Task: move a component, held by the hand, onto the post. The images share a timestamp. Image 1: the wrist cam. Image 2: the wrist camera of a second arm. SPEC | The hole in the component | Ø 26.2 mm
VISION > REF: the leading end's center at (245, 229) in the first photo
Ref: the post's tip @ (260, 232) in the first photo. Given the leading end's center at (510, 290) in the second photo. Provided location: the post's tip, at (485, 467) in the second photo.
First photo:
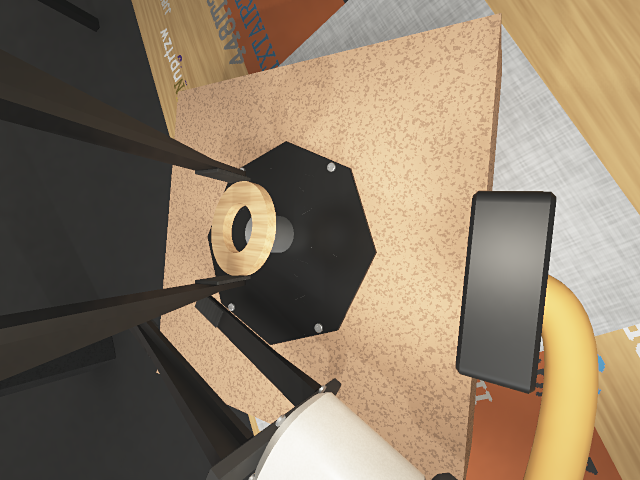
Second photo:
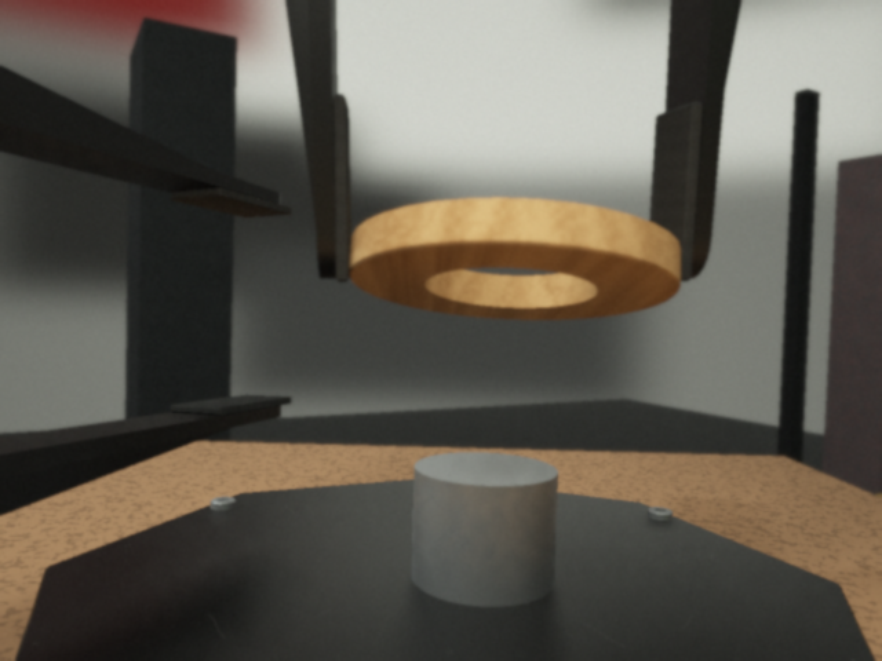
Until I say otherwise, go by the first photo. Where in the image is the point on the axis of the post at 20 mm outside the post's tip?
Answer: (237, 231)

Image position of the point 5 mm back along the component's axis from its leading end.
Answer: (237, 228)

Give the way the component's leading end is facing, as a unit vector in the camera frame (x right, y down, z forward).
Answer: [0.65, 0.08, 0.75]

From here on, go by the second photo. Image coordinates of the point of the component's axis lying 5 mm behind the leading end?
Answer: (511, 258)

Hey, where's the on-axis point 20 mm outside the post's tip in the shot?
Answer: (489, 356)

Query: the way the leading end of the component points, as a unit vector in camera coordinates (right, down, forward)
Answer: [-0.06, 0.98, -0.16]

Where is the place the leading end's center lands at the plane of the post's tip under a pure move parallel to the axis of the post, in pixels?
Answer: (503, 492)

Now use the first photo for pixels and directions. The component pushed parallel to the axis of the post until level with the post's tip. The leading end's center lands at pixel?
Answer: (281, 232)

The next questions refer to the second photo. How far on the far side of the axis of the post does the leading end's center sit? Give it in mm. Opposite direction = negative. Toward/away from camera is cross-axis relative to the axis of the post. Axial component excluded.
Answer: -16

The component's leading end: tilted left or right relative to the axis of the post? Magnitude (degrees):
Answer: left, 1 degree

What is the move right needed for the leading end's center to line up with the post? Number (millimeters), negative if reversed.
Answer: -3

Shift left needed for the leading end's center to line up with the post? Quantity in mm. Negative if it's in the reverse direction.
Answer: 3

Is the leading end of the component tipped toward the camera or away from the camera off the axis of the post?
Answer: toward

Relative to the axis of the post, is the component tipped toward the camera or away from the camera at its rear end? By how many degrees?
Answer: away, 12 degrees
